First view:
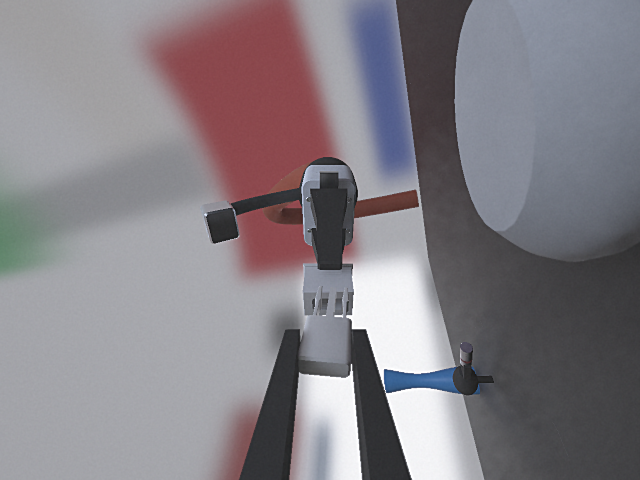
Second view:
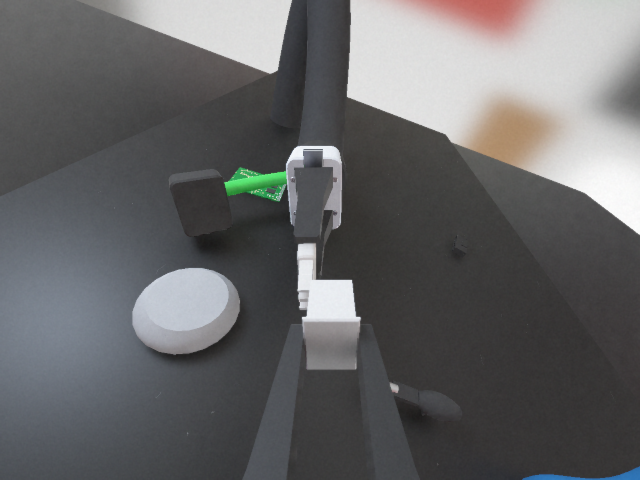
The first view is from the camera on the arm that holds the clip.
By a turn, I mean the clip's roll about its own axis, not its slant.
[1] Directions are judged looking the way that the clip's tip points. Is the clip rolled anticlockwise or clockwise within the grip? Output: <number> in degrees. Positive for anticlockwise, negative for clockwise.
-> 0

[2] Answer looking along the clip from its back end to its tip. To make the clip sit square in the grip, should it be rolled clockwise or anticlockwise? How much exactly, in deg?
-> 0°
